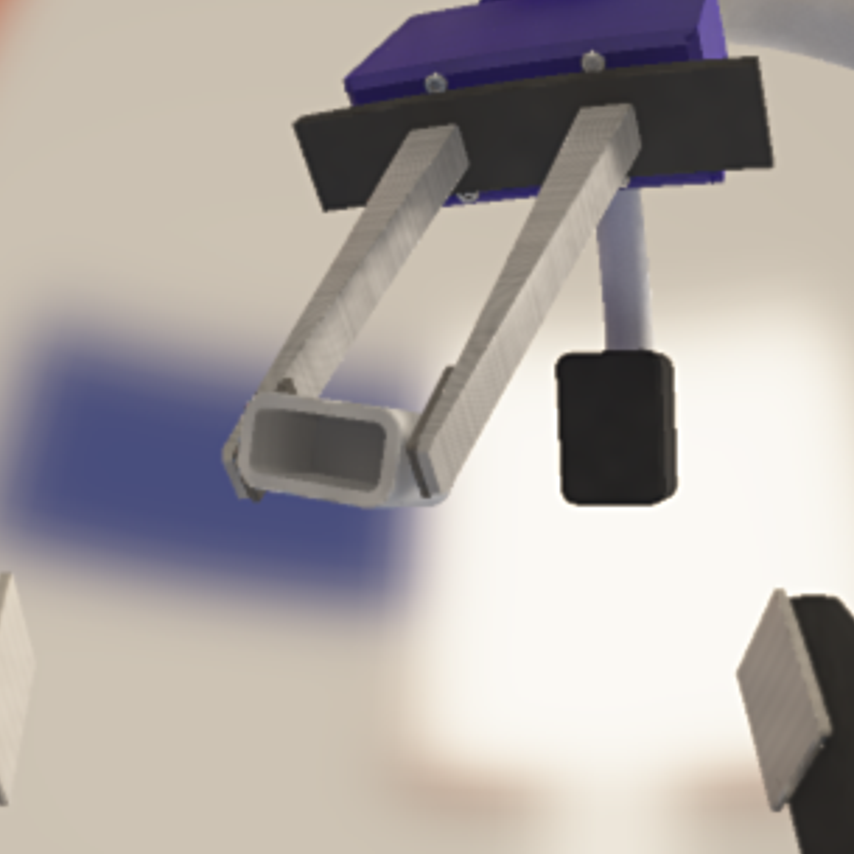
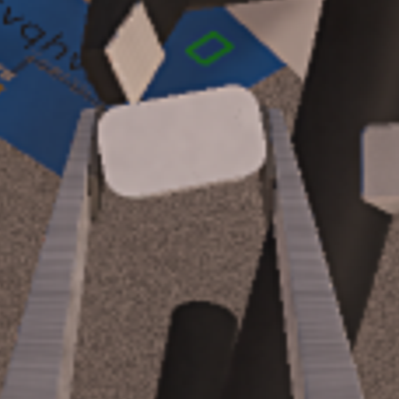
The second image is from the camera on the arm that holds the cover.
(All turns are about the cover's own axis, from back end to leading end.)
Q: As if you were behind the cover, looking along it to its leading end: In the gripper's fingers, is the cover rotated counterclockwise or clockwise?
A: counterclockwise
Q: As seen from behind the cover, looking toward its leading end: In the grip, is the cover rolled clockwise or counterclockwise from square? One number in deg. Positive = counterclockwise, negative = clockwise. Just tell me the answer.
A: 10
